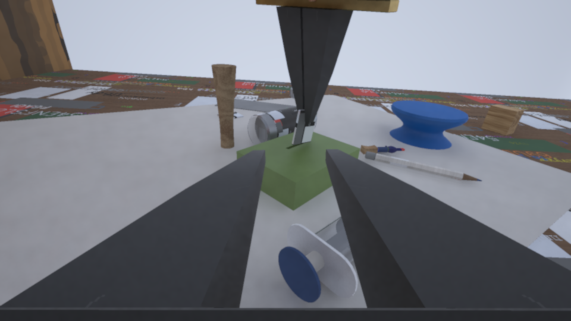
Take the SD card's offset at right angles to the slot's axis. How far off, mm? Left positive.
-4.7 mm

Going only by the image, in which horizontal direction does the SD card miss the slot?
Rightward

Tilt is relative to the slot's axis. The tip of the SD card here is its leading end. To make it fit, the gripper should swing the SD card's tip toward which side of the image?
Right
